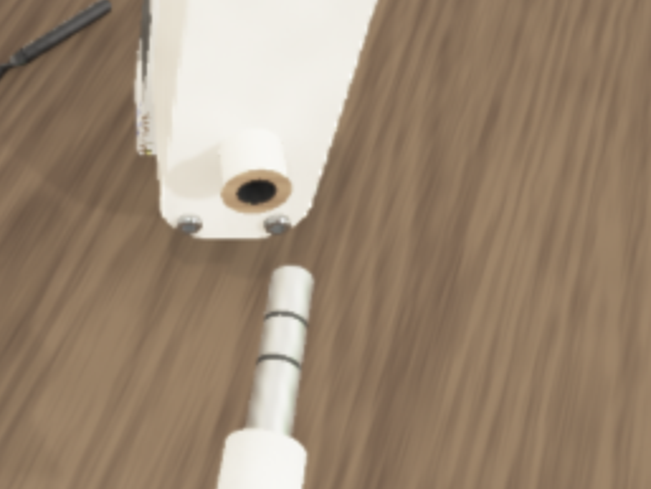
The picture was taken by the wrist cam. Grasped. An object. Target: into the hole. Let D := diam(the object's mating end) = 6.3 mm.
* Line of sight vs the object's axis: 53.8°
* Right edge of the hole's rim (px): (276, 188)
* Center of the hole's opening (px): (256, 192)

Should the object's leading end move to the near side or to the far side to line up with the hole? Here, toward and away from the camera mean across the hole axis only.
Near side

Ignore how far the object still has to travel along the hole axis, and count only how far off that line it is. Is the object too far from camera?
Yes
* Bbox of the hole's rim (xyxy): [235, 179, 277, 204]
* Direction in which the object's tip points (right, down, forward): [0.25, -0.79, 0.57]
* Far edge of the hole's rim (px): (258, 204)
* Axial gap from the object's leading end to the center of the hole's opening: 15.6 mm
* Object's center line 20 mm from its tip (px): (275, 386)
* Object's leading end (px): (293, 274)

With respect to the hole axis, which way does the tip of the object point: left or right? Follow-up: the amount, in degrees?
14.0° right

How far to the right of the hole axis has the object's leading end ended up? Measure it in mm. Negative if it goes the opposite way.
+3.8

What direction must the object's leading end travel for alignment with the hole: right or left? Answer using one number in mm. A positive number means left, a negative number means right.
+3.8
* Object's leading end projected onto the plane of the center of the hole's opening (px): (281, 195)
